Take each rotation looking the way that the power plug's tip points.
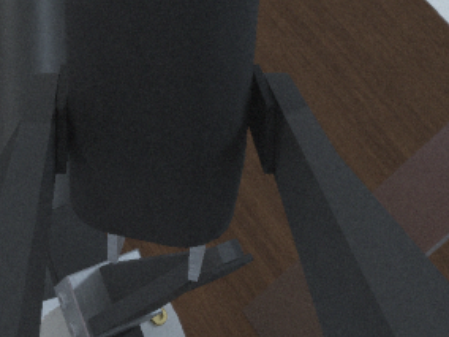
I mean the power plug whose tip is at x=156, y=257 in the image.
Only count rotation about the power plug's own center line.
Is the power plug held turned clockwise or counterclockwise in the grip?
Clockwise
